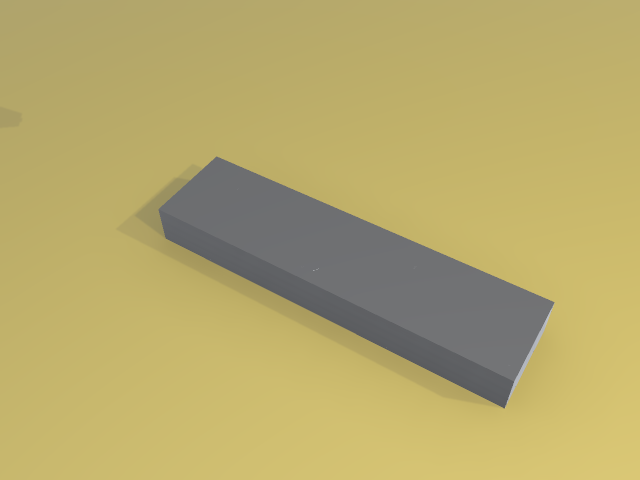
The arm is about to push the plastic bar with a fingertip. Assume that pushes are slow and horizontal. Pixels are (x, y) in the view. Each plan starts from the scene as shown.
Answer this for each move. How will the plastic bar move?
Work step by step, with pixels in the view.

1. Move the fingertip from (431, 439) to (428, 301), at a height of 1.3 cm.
Center of mass: (343, 267)
Looking along the push, its line passes 3.8 cm right of the center of mass.
Pushing on the right turns it counterclockwise.
Answer: It slides, and turns counterclockwise by about 20° (seen from above).

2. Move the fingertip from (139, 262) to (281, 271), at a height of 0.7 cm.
Center of mass: (343, 267)
Looking along the push, its line passes 0.2 cm right of the center of mass.
The fingertip meets that side 63° from head-on, so it slides along it, and the force ends up left of the center of mass.
That turns it clockwise.
Answer: It slides, and turns clockwise by about 10° (seen from above).
